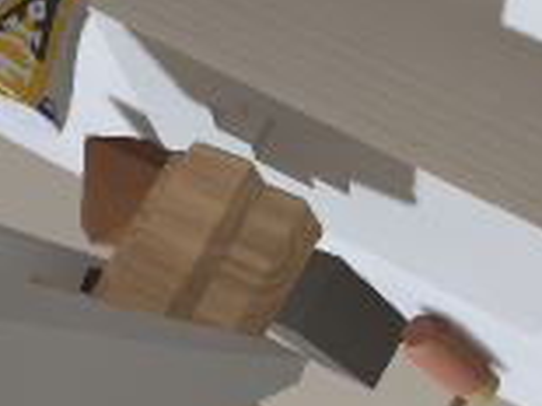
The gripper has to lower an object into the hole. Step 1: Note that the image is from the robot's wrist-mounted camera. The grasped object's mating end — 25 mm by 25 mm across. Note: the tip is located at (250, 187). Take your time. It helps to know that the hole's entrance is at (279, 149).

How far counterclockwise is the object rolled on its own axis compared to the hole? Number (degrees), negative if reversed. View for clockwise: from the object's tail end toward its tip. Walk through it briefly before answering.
Across its tip, its midline runs from (191, 163) to (313, 212)
Matched to the hole, that would run from (186, 155) to (316, 220)
So it's rolled about 16° counterclockwise
Final answer: 16
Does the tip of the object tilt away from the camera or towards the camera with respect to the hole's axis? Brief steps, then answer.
If it were straight, the object would be seen about 77° from end-on
It's seen about 75° from end-on
Its tail end leans 77 - 75 = 2° towards the camera, so its tip points away from the camera
Final answer: away
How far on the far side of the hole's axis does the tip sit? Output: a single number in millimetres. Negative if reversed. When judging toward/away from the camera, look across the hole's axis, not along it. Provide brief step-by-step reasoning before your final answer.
Tip at (250, 187), hole at (279, 149)
Gap along the axis ≈ 9.6 mm
Pushed straight in, it lands at (280, 134)
Its miss has a component of 12.7 px towards the camera
Scale that way ≈ 1.73 px/mm
Offset = 12.7 / 1.73 = 7.3 mm
Final answer: -7.3
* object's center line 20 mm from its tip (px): (187, 295)
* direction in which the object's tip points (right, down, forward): [0.50, -0.87, 0.07]
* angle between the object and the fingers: 71 deg
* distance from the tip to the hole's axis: 7.4 mm
